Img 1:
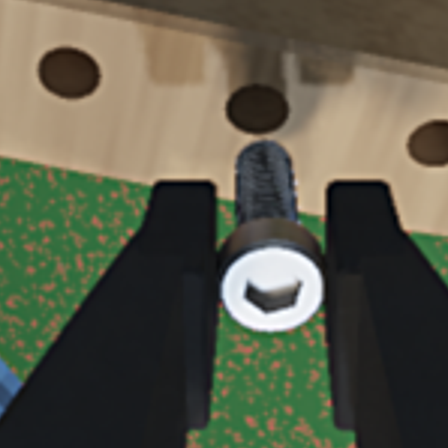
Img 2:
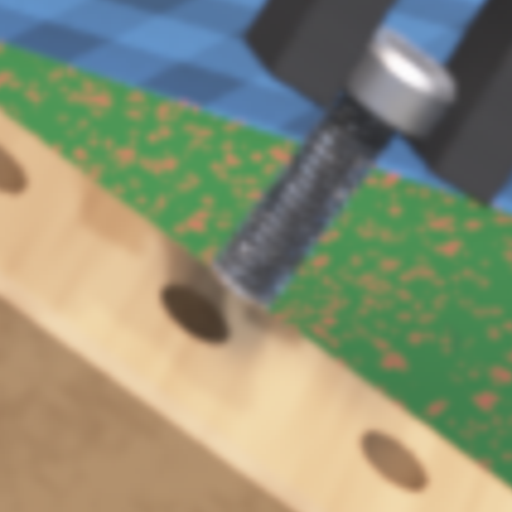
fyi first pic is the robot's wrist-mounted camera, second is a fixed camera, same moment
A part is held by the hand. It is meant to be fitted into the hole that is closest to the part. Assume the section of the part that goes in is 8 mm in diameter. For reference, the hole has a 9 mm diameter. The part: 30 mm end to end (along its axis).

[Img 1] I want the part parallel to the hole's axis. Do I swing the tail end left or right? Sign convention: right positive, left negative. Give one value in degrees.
-2
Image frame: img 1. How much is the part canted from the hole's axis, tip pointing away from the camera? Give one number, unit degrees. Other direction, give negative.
13
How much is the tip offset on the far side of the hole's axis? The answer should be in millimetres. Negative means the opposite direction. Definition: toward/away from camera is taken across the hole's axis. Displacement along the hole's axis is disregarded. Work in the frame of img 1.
3.3
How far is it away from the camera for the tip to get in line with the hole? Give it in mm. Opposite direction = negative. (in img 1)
-3.3
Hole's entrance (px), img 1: (257, 110)
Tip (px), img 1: (263, 164)
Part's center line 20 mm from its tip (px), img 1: (269, 242)
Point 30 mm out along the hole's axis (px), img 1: (254, 265)
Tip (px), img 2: (240, 285)
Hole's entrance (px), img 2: (195, 314)
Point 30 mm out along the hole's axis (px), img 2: (354, 111)
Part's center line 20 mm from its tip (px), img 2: (352, 134)
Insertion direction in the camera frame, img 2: [-0.58, 0.64, 0.51]
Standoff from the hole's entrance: 7.6 mm
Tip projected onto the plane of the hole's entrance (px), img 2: (200, 335)
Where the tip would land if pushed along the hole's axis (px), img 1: (263, 129)
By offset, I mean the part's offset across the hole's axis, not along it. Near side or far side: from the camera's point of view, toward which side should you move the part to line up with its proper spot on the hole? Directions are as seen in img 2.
Far side
